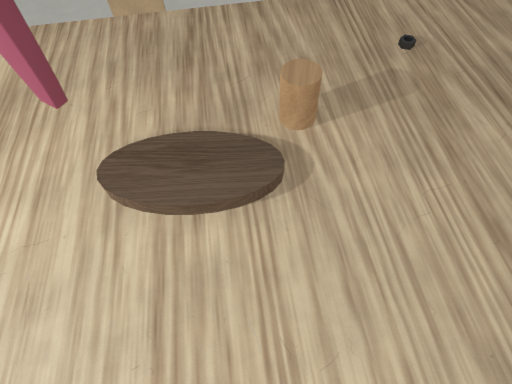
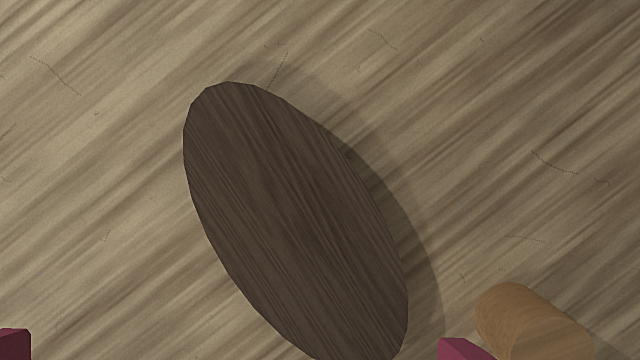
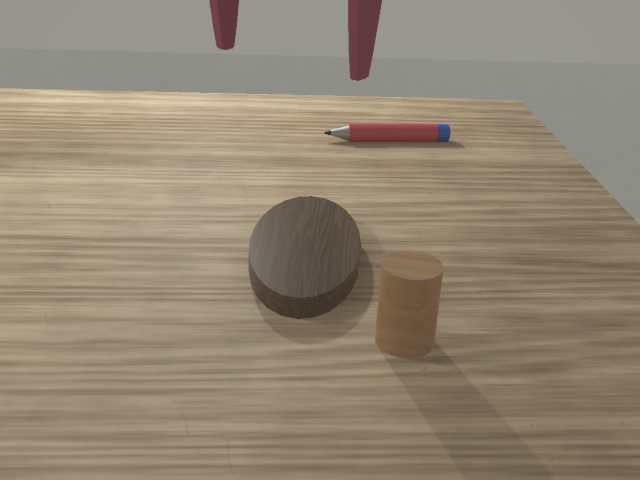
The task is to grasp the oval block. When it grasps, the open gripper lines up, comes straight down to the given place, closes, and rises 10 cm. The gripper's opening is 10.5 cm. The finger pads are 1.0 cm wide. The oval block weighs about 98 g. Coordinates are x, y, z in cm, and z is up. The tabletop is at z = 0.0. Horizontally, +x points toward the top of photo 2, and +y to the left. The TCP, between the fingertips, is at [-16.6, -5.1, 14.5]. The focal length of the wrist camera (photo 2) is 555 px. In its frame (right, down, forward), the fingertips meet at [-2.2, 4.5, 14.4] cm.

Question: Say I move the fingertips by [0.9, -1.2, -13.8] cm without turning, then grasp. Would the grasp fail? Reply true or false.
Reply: false

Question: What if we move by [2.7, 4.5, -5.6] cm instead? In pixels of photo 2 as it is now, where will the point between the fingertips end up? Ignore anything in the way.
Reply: [126, 216]

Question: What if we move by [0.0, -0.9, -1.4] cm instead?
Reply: [273, 332]

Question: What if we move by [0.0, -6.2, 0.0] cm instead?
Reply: [471, 350]
